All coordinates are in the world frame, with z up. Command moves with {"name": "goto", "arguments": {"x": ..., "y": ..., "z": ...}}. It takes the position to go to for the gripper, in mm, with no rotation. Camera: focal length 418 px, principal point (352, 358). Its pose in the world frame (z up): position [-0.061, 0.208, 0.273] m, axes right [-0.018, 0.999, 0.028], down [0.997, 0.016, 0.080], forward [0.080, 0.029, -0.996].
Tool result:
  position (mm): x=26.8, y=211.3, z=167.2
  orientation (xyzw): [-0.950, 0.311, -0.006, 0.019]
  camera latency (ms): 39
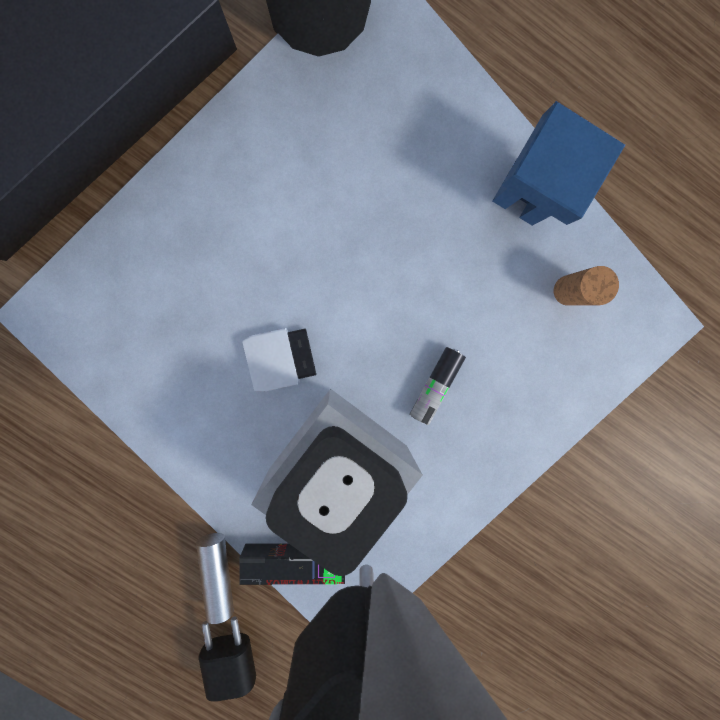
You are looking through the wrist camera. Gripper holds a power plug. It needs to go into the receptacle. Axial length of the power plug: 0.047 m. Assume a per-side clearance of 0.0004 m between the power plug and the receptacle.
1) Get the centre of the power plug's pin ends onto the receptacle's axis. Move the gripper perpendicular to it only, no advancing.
{"name": "goto", "arguments": {"x": 23.2, "y": 206.4, "z": 167.2}}

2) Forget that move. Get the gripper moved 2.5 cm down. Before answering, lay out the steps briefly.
Now at x=26.8, y=211.3, z=167.2
Move by x=0.0, y=0.0, z=-25.0
x: 26.8 + 0.0 = 26.8
y: 211.3 + 0.0 = 211.3
z: 167.2 - 25.0 = 142.2
Final answer: {"name": "goto", "arguments": {"x": 26.8, "y": 211.3, "z": 142.2}}
